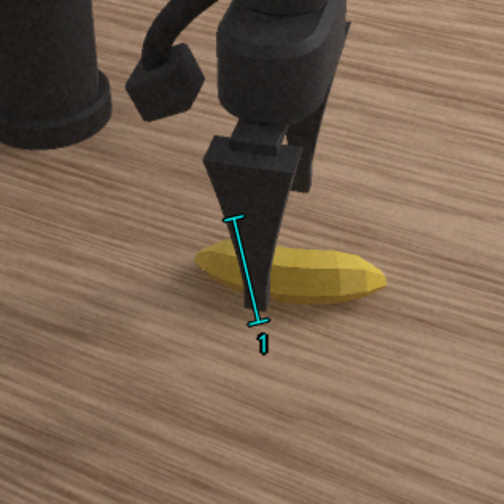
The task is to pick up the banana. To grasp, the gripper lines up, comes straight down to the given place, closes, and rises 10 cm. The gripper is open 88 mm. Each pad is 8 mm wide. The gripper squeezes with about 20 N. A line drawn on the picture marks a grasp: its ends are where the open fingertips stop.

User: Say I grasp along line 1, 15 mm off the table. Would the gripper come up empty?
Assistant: Yes.
